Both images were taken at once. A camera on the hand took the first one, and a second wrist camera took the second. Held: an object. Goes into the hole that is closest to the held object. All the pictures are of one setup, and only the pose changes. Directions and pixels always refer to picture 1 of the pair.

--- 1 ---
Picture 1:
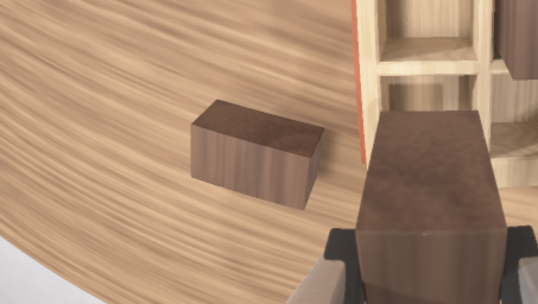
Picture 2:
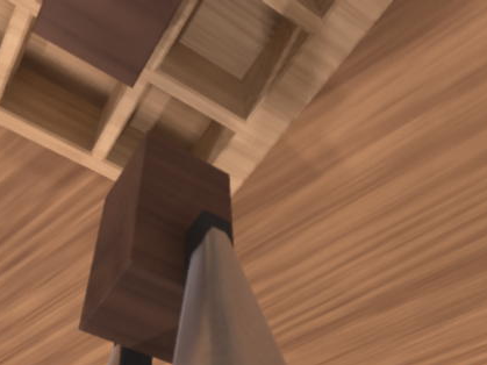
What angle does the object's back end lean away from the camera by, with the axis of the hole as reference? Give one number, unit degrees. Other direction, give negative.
0
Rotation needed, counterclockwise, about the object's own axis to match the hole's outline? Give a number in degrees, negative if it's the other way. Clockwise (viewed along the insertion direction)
0
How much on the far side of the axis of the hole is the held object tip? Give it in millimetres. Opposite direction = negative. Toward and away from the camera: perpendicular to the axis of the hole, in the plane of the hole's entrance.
0.0
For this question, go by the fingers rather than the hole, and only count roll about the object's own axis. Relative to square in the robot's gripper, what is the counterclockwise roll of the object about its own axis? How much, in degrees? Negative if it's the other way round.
0
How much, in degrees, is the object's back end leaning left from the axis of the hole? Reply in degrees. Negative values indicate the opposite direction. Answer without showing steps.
0
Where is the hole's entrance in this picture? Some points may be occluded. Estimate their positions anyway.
(429,120)
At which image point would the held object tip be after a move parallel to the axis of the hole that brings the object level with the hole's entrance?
(429,120)

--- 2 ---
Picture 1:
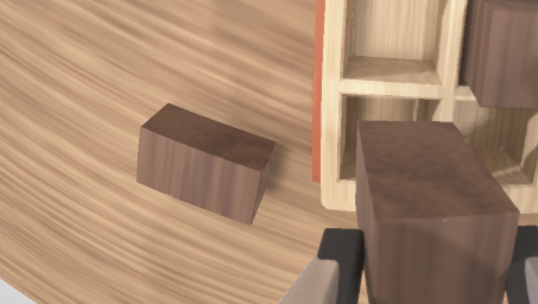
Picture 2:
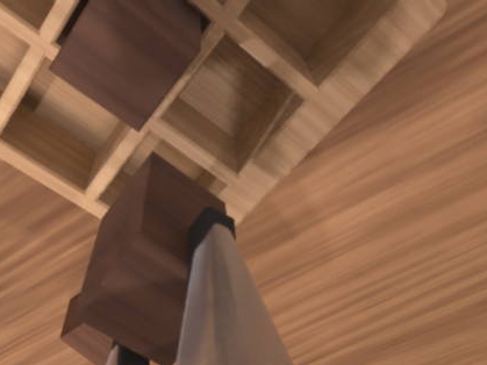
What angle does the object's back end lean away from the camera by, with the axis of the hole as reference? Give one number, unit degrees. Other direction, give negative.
-3
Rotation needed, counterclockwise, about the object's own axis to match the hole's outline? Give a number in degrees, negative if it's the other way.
0
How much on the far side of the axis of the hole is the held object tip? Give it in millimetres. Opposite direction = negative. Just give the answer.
-0.8
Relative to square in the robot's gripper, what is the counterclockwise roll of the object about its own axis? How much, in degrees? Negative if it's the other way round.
-5
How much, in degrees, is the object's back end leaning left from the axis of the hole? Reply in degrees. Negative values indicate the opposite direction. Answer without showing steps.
-6
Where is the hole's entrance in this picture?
(388,142)
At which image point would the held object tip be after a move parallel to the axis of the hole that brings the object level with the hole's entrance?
(400,139)

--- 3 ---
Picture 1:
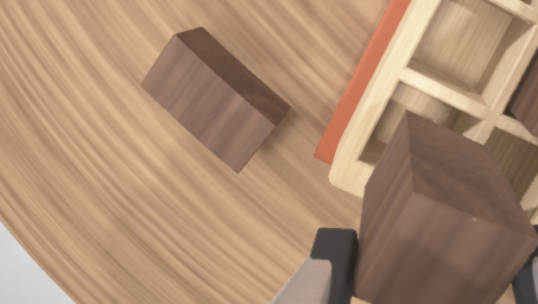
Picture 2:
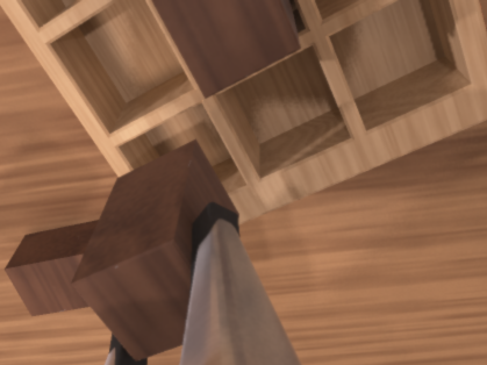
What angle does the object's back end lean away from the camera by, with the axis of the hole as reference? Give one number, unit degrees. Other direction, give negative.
0
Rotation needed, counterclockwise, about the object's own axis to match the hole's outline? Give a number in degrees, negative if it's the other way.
0
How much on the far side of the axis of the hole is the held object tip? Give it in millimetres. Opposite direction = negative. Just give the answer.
0.6
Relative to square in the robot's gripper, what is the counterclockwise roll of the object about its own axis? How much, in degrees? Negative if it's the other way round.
-28
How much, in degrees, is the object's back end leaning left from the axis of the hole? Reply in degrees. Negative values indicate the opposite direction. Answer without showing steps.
0
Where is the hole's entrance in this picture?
(420,141)
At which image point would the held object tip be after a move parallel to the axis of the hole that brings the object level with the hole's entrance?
(422,143)
